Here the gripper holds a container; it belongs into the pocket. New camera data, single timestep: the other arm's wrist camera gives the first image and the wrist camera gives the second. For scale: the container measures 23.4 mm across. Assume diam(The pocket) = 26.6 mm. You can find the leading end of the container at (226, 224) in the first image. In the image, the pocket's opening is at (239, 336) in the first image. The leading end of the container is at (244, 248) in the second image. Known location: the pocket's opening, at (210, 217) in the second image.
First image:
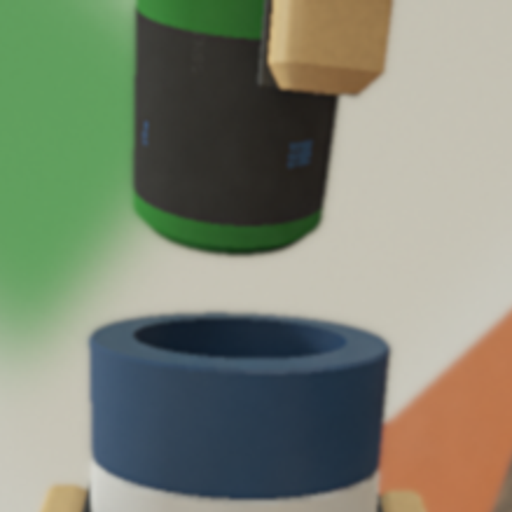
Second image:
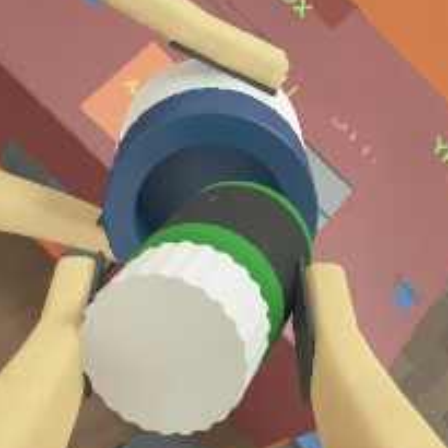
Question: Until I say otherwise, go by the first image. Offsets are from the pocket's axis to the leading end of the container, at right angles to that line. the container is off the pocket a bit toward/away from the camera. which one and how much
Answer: away, 5.1 mm
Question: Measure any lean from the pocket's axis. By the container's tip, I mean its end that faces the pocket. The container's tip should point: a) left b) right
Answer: b
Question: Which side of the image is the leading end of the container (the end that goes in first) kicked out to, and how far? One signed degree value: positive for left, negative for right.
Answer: 3°
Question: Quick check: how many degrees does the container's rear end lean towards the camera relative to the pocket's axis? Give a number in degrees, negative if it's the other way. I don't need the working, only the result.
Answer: 16
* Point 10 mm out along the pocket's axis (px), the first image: (242, 253)
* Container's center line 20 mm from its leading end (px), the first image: (240, 49)
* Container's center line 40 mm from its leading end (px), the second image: (165, 351)
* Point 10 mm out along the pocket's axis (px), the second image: (210, 240)
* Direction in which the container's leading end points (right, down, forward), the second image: [0.29, -0.41, 0.87]
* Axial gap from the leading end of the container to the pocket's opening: 12.7 mm
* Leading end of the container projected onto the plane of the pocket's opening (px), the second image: (241, 218)
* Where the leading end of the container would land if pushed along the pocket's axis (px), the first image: (223, 328)
